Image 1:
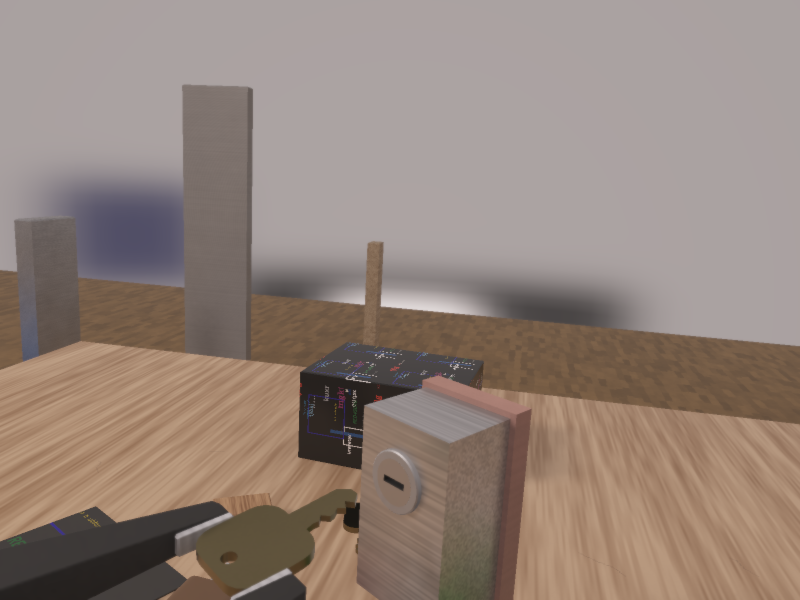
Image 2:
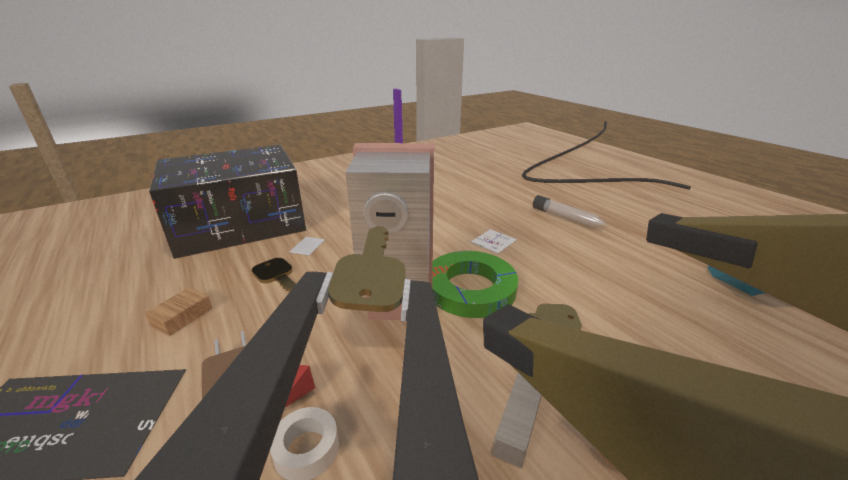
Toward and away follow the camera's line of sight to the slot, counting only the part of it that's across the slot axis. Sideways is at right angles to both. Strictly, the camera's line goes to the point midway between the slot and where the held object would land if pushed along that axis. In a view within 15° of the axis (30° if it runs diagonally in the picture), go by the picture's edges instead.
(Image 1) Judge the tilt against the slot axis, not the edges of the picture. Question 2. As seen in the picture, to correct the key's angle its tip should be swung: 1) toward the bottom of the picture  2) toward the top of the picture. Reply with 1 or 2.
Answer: 1

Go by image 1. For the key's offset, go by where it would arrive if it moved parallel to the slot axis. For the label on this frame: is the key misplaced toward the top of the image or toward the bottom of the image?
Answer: Top

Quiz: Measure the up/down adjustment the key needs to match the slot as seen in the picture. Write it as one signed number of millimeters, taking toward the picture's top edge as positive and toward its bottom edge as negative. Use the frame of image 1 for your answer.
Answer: -1.3 mm

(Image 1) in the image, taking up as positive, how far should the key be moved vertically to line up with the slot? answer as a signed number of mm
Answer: -1.3 mm

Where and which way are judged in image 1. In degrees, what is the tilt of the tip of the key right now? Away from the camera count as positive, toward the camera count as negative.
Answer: -3.9°

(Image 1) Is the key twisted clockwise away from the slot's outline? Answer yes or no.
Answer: Yes

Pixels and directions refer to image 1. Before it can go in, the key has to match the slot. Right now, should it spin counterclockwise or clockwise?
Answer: counterclockwise

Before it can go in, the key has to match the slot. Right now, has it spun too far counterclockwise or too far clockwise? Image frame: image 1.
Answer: clockwise
